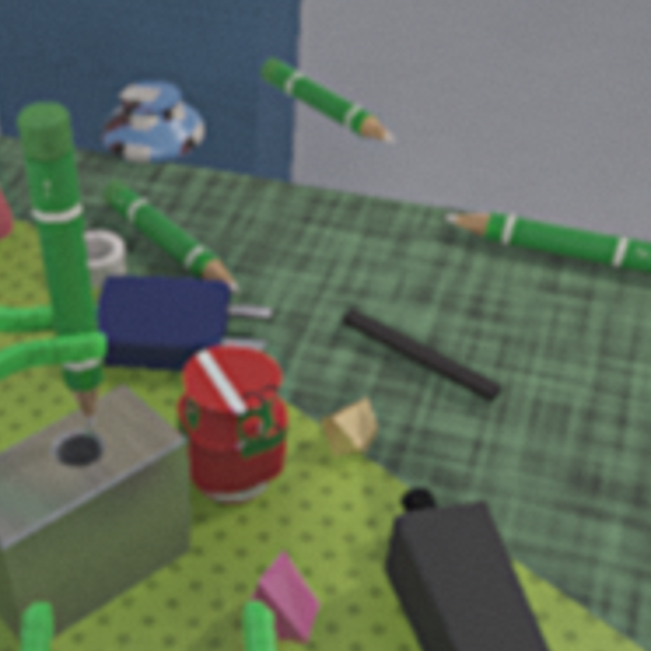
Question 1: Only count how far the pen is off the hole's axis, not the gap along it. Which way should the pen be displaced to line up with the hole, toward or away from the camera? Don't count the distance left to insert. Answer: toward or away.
toward
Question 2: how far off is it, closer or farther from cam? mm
farther, 4.0 mm
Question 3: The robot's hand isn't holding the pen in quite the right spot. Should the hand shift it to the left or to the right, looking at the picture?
It should shift it to the left.
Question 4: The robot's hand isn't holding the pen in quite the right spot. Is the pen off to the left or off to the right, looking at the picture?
It's off to the right.
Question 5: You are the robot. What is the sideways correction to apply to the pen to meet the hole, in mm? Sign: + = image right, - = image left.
-4.2 mm
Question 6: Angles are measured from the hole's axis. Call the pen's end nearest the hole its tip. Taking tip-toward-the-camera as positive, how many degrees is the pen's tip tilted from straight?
3 degrees
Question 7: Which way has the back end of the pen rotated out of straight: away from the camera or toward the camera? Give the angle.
Away from the camera, 3°
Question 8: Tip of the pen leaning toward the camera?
Yes
